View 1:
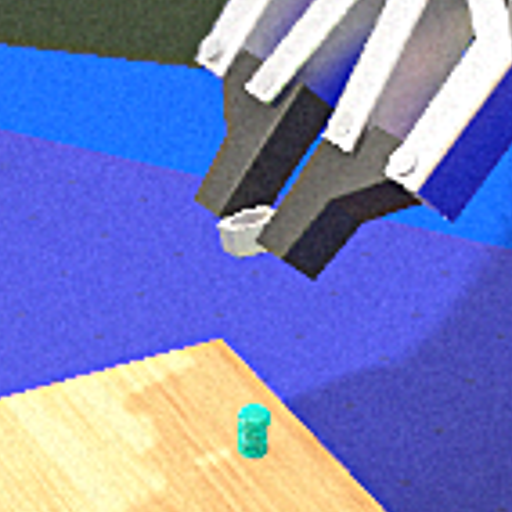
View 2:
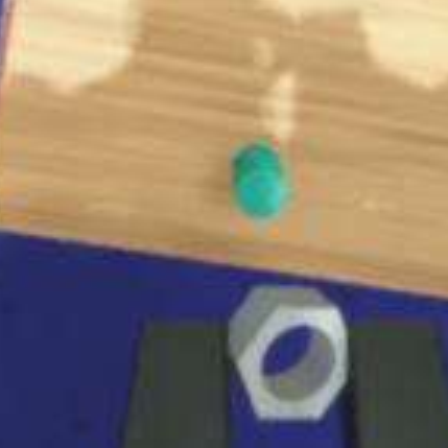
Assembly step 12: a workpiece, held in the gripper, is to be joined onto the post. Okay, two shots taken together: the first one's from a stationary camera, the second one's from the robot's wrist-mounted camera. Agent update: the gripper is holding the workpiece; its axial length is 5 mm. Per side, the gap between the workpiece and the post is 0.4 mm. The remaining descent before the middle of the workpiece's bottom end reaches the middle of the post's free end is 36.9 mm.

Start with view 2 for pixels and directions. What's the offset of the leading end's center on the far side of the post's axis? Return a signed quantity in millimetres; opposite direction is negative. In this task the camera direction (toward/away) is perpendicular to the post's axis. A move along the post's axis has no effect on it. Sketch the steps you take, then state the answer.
View 2: leading end at [275, 338], post at [261, 196]
View 1: leading end at [255, 246], post at [254, 412]
Let g be the gap along the axis, d the offset away from view 2's camera, and s the offset to the right in view 2
s ≈ -1.1 mm
In view 2 it looks 12.1 mm out along the axis: 0.4 g + 0.92 d + 0.01 s = 12.1
In view 1 it looks 28.6 mm out along the axis: 0.82 g + 0.44 d + 0.37 s = 28.6
Solving: g = 36.9 mm, d = -2.9 mm
Answer: -2.9
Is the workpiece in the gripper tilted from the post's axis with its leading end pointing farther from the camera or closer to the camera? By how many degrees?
1 degree farther
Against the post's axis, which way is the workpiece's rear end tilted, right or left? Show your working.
Leading end at [275, 338]
10 mm back along its center line: [322, 388]
If it were straight, that would be at [285, 400]
The difference has a component of 37.9 px right
At about 12.47 px/mm, that's 37.9 / 12.47 = 3.0 mm
Its rear end leans asin(3.0 / 10) = 17° that way, so its leading end points left
Answer: right
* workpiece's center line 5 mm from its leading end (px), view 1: [249, 218]
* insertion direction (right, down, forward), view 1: [0.00, 0.77, 0.64]
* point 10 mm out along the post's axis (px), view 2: [268, 234]
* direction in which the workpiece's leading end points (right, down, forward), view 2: [-0.34, -0.15, 0.93]
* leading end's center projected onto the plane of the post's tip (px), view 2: [248, 176]
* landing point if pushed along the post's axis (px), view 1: [249, 420]
